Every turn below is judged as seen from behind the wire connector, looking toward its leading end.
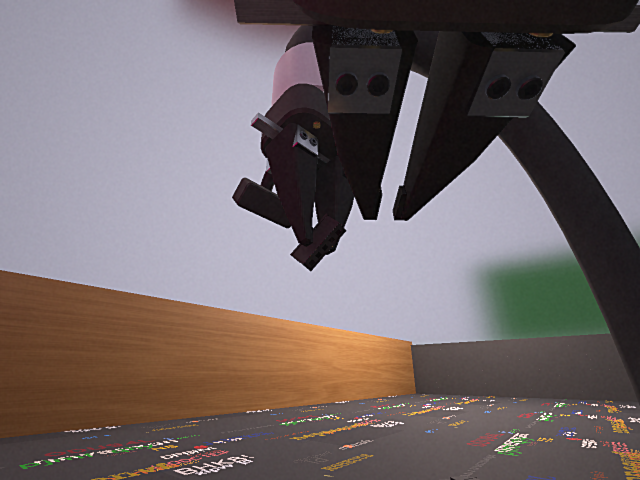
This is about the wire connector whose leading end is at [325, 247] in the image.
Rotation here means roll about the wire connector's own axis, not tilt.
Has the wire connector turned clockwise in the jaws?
No

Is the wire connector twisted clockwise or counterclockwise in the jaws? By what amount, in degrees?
Counterclockwise, 16 degrees
